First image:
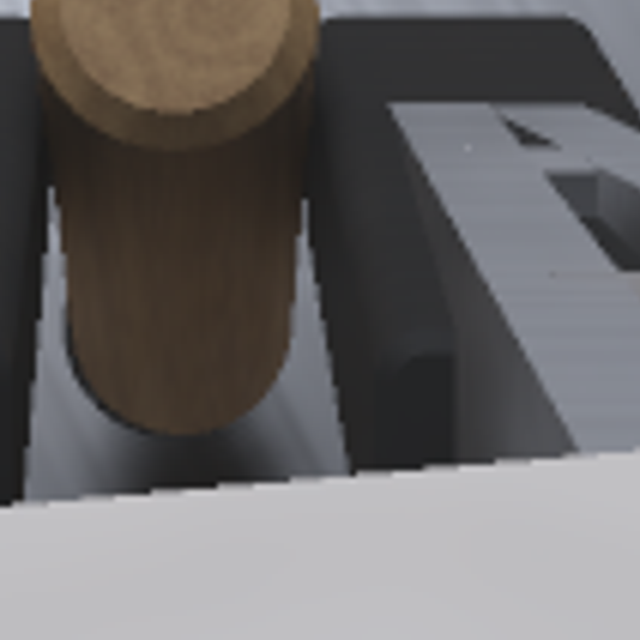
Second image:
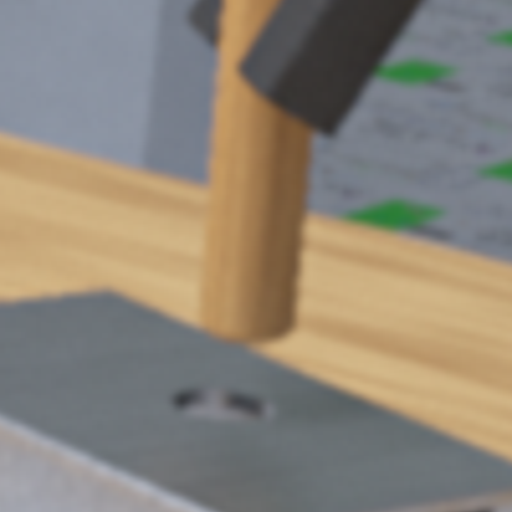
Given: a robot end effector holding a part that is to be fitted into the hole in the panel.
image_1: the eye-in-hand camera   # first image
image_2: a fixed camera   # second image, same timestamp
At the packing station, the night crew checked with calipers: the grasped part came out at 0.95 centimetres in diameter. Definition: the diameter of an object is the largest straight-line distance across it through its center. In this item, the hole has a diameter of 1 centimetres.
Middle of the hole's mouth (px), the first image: (172, 325)
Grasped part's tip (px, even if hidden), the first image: (182, 326)
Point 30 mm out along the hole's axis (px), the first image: (179, 161)
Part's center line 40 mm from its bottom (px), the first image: (175, 42)
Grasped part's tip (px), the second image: (245, 332)
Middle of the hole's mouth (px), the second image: (222, 405)
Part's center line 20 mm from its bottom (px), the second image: (263, 132)
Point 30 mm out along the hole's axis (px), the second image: (258, 104)
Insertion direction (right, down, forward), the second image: [-0.14, 0.95, 0.27]
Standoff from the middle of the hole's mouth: 7 mm
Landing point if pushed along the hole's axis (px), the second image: (237, 404)
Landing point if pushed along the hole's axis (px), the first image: (180, 360)
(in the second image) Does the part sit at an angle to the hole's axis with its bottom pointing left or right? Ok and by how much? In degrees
Right, 2°
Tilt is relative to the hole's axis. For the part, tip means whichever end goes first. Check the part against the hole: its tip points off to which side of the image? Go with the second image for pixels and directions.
Right
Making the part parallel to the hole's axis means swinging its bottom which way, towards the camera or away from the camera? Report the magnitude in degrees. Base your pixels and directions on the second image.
Towards, 1°
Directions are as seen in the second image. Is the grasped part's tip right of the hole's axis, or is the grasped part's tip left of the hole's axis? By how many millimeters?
Right, 1 mm
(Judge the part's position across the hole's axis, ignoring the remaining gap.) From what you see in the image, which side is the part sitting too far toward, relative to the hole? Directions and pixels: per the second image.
The right
